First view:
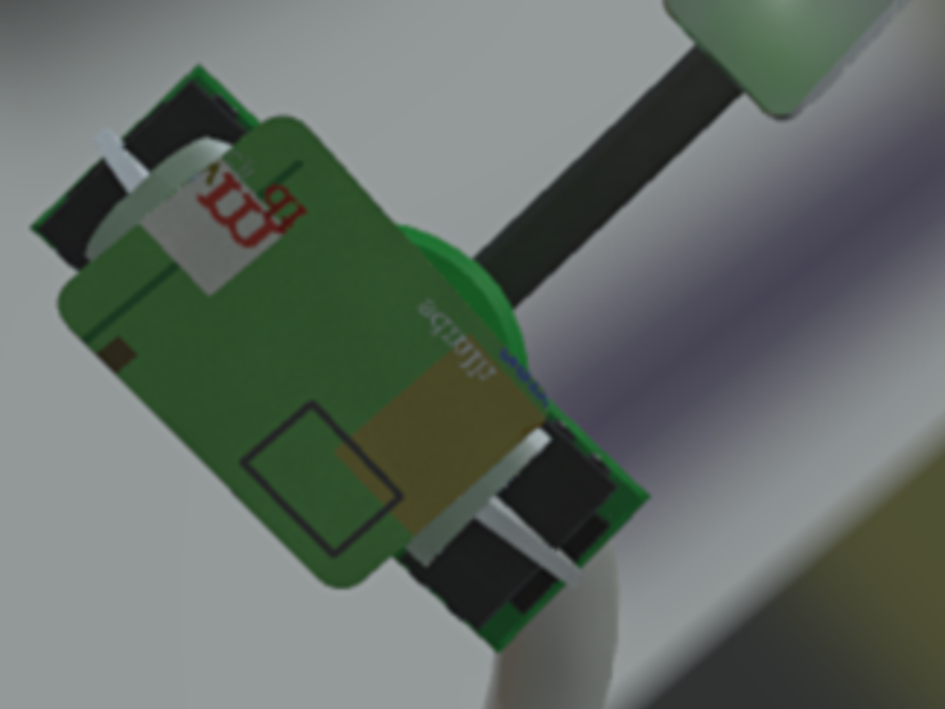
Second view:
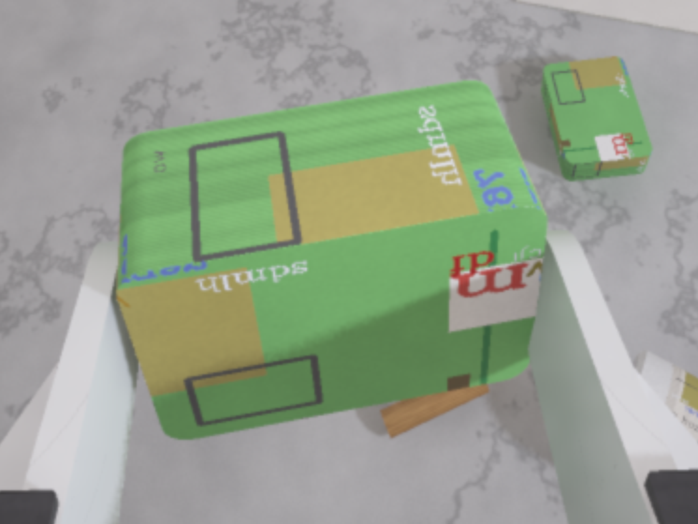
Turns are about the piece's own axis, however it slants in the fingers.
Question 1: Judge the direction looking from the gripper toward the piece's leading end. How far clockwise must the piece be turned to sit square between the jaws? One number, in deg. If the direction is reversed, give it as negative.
4
